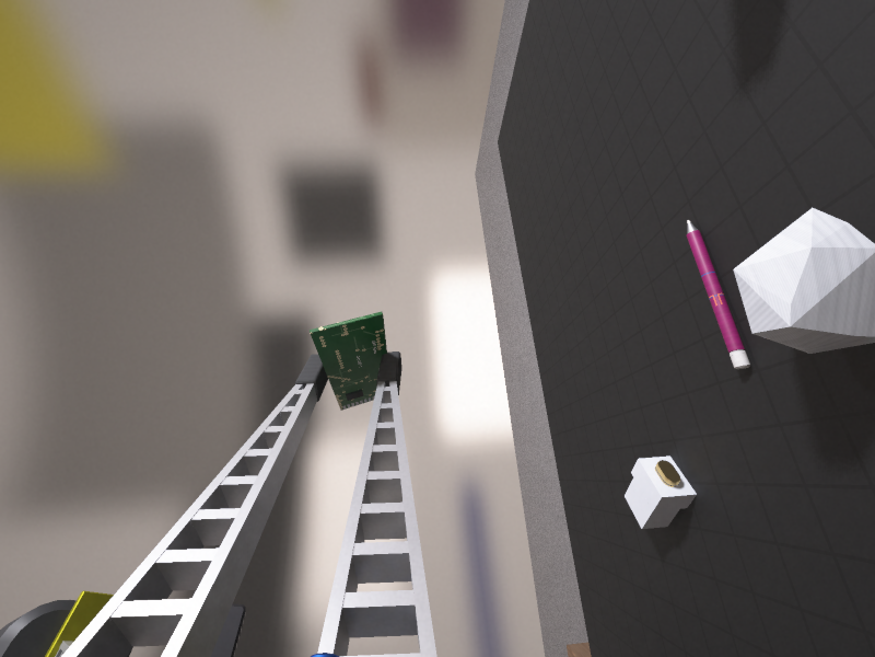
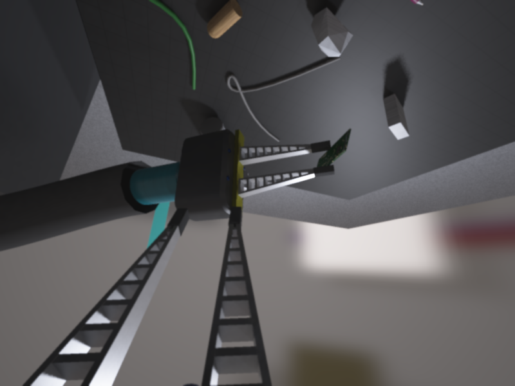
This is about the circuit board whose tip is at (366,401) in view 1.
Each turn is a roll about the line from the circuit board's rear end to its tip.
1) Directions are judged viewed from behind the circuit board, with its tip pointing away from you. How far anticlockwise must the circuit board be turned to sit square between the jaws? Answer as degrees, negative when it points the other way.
-19
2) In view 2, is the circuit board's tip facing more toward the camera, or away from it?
Toward
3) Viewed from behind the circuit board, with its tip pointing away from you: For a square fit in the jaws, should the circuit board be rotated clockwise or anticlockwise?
Clockwise
